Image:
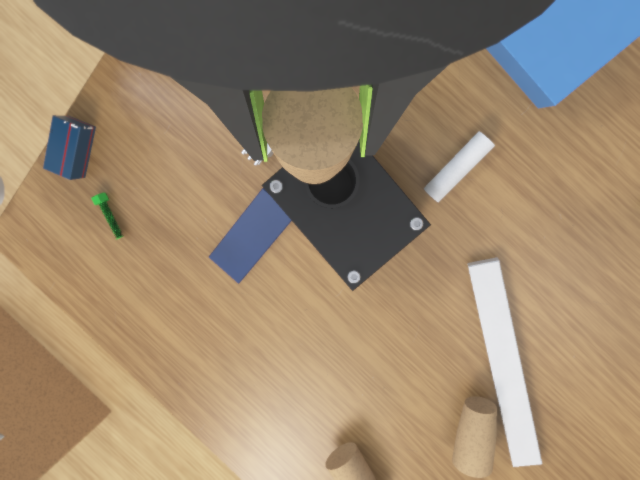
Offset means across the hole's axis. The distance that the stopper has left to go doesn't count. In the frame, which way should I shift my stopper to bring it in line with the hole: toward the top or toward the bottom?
bottom
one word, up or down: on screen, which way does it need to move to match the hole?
down
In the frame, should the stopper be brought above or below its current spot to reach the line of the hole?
Below
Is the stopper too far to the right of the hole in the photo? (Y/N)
N
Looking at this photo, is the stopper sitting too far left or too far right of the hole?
It's sitting too far left.
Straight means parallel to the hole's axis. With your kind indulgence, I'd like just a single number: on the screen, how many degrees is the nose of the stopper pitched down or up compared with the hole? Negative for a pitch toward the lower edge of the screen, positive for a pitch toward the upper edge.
-5.2°
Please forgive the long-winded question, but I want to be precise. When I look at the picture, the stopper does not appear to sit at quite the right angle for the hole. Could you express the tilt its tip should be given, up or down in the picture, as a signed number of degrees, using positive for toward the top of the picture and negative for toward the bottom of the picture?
+5.2°
